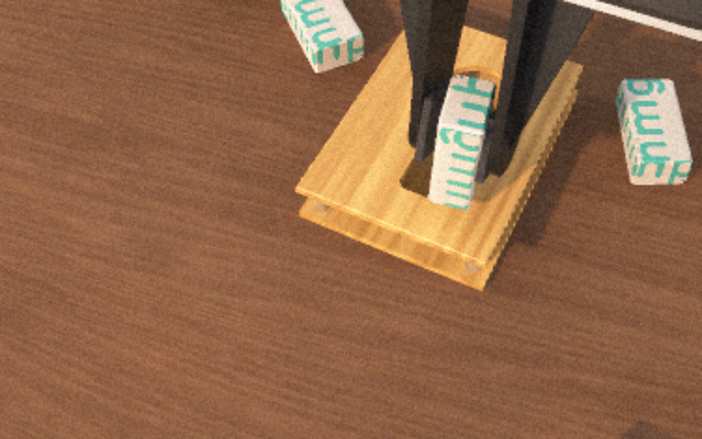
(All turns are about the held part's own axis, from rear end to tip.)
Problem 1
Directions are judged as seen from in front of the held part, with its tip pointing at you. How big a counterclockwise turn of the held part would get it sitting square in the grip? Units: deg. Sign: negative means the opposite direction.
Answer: 11
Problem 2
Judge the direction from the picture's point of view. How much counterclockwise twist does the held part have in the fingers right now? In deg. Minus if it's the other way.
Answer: 11
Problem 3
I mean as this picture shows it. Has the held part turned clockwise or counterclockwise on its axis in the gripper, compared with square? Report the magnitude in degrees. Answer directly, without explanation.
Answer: 11 deg counterclockwise
